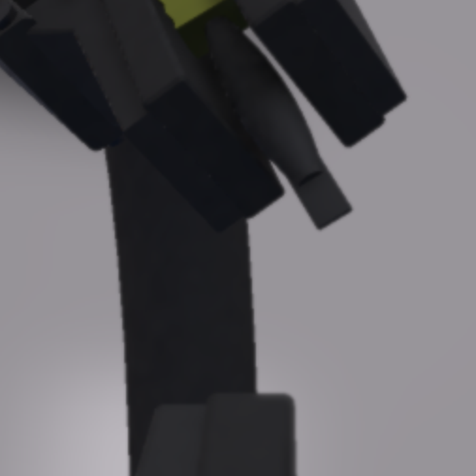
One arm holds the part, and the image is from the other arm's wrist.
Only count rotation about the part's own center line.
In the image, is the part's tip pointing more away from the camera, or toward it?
toward
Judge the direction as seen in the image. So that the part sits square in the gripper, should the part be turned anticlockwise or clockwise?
anticlockwise
